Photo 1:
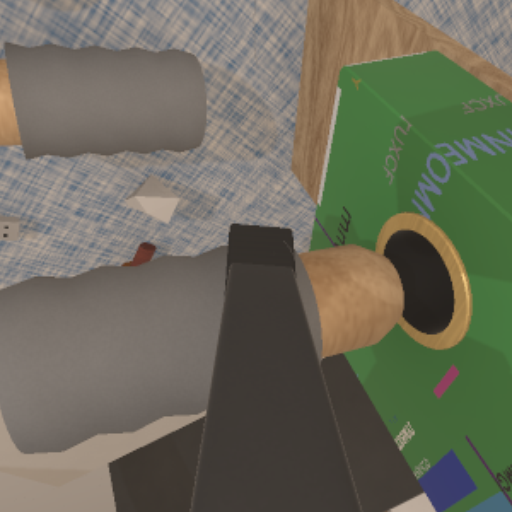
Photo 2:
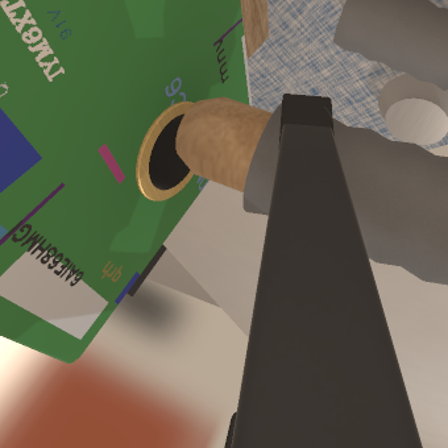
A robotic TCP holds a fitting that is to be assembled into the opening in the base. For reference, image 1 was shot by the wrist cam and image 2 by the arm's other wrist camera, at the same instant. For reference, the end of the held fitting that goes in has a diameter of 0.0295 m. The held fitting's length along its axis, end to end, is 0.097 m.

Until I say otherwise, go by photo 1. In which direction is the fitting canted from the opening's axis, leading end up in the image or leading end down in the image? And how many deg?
Down, 5 degrees

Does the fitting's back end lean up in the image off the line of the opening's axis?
Yes
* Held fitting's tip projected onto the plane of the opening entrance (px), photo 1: (394, 285)

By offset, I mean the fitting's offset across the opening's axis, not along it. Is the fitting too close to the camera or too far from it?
Too far

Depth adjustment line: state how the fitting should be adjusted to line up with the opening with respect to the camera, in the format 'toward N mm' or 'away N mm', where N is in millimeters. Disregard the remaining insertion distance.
toward 10.4 mm
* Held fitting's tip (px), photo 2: (193, 129)
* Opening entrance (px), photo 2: (177, 151)
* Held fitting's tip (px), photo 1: (380, 289)
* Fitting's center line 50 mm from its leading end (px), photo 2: (323, 176)
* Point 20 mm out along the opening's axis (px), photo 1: (350, 303)

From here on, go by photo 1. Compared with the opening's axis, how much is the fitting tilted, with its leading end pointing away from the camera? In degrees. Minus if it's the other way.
3

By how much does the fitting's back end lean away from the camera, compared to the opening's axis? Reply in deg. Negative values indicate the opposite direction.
-3
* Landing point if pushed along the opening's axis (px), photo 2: (182, 125)
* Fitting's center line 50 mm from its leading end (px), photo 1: (215, 325)
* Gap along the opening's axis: 4.9 mm
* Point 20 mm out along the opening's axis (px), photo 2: (224, 168)
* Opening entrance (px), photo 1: (414, 282)

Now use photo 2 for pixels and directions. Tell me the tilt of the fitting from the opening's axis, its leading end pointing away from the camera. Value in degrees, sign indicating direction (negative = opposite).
-6

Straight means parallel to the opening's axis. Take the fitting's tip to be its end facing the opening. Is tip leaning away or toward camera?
toward
